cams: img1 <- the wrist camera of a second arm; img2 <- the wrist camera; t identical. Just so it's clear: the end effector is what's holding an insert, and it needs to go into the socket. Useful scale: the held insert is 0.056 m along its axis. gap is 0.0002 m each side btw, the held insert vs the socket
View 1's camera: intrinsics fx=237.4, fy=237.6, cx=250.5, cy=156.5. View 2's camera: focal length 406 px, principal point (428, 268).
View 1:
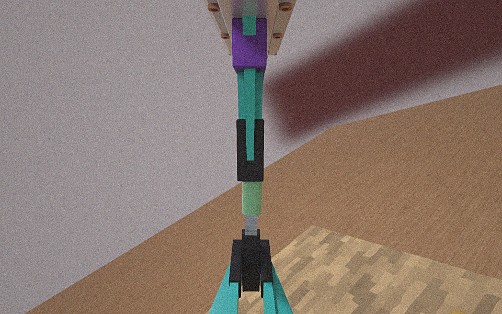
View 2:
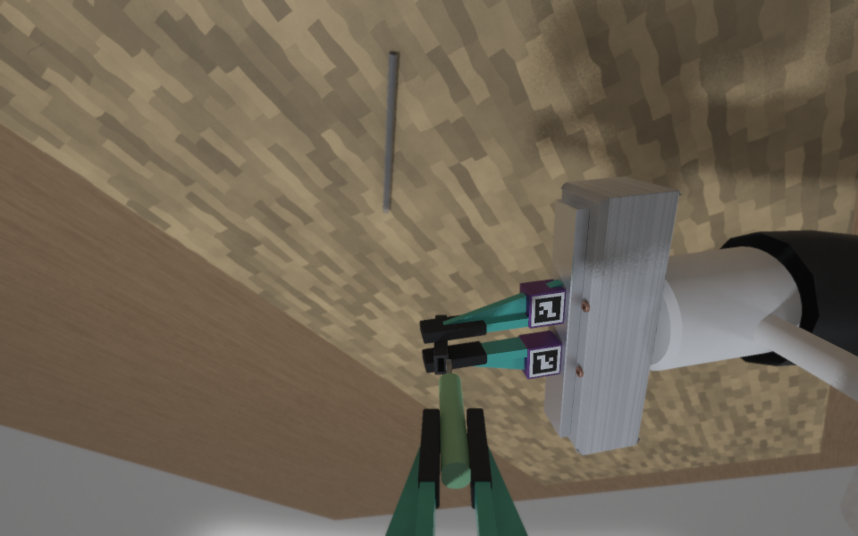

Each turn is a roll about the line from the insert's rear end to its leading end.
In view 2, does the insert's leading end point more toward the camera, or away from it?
Away
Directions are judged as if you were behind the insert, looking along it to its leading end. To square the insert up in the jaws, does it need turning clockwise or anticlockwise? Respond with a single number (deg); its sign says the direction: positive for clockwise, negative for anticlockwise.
0
